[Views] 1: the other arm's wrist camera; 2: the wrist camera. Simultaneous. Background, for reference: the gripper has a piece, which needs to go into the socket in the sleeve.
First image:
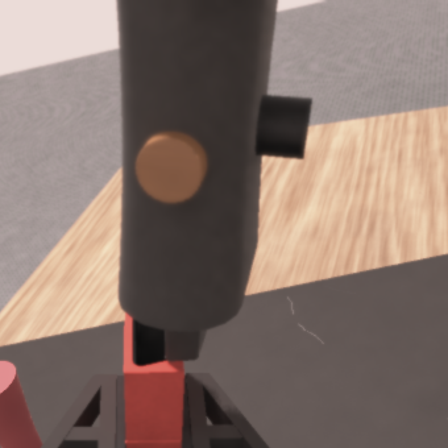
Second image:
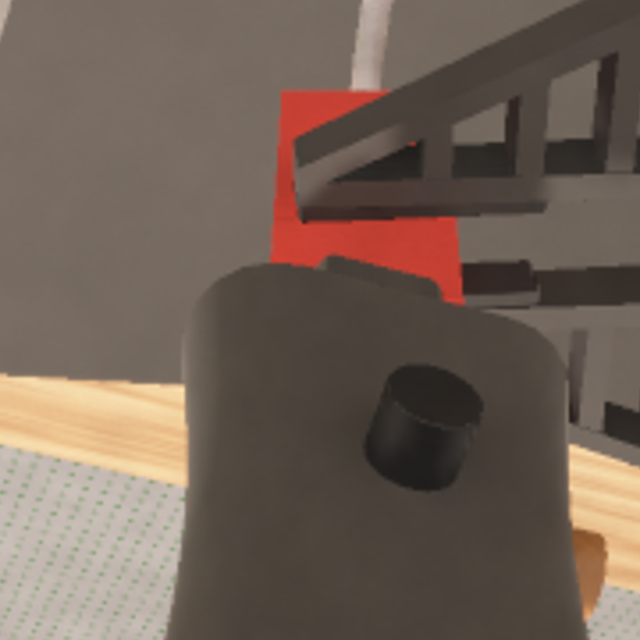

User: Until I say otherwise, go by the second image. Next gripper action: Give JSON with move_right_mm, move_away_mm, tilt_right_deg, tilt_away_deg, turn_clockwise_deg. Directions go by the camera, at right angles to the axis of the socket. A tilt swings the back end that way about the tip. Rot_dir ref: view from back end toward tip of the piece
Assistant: {"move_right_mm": -1.1, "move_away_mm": 5.9, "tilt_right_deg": 0, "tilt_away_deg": 0, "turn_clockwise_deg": -16}
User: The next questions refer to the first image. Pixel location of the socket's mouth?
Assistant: (152, 335)
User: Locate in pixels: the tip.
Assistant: (189, 338)
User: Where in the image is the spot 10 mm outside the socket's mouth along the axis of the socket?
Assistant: (152, 283)
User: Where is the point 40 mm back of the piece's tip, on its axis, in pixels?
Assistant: (200, 84)
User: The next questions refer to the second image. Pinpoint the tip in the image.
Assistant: (376, 287)
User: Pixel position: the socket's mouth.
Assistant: (365, 339)
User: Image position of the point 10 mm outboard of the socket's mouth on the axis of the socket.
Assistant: (366, 401)
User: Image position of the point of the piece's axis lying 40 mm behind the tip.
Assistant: (382, 573)
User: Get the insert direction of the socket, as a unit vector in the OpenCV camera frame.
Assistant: [-0.03, -0.66, 0.75]
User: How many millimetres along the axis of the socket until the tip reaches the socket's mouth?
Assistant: 0.2 mm
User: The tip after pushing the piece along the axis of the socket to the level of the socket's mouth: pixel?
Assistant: (376, 286)
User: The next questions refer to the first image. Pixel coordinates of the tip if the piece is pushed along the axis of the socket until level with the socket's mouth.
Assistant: (189, 338)
